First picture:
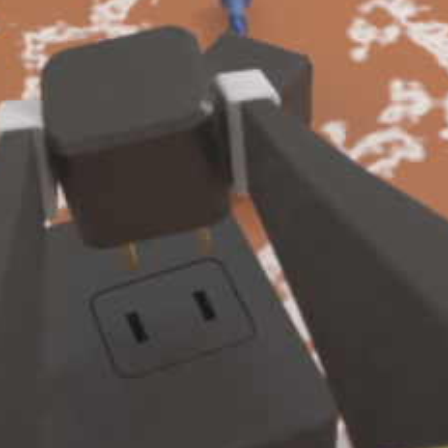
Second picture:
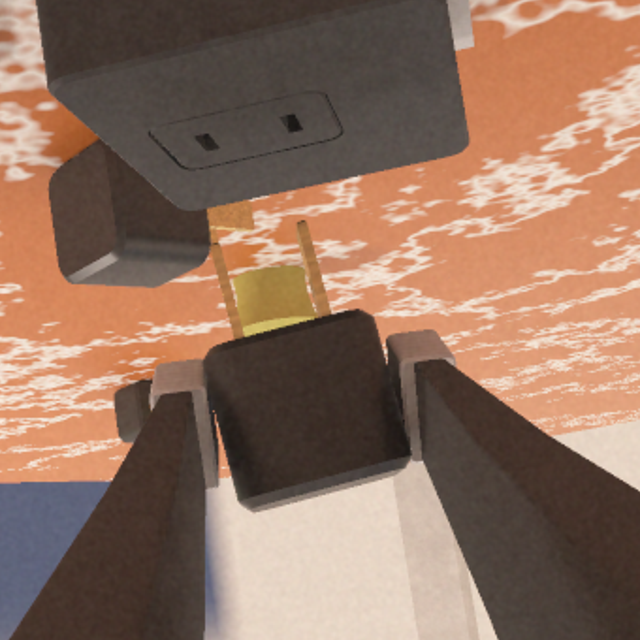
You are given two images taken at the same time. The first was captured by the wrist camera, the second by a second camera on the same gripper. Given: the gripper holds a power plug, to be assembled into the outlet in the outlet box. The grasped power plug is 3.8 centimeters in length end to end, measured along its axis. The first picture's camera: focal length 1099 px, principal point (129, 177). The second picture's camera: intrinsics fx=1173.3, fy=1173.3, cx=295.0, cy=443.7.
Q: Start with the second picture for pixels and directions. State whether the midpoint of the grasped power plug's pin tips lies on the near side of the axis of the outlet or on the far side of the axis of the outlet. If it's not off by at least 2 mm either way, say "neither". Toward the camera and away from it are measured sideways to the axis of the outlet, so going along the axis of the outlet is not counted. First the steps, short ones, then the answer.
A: The second picture: tip at (258, 237), outlet at (249, 133)
The first picture: tip at (168, 253), outlet at (170, 316)
Let g be the gap along the axis, d the offset away from the second picture's camera, and s the offset to the right in the second picture
s ≈ -1.0 mm
In the second picture it looks 14.5 mm out along the axis: 0.94 g + 0.35 d = 14.5
In the first picture it looks 10.4 mm out along the axis: 0.63 g + 0.78 d - 0.04 s = 10.4
Solving: g = 15.0 mm, d = 1.2 mm
Answer: neither

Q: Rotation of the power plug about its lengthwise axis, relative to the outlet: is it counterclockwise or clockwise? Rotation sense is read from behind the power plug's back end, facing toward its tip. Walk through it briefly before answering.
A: Across its tip, its midline runs from (210, 249) to (305, 224)
Matched to the outlet, that would run from (212, 251) to (304, 222)
So it's rolled about 12° clockwise
Answer: clockwise

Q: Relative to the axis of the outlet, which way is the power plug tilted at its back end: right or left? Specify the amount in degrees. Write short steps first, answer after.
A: Tip at (258, 237)
30 mm back along its center line: (311, 437)
If it were straight, that would be at (289, 441)
The difference has a component of 22.6 px right
At about 7.04 px/mm, that's 22.6 / 7.04 = 3.2 mm
Its back end leans asin(3.2 / 30) = 6° that way, so its tip points left
Answer: right, 6 degrees
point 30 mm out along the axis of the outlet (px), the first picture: (156, 196)
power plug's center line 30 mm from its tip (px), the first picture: (132, 121)
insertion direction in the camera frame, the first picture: [0.10, 0.71, 0.69]
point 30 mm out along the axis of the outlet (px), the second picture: (280, 335)
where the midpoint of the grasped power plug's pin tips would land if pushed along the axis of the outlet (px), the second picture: (242, 137)
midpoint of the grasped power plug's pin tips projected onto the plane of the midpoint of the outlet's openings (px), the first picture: (175, 309)
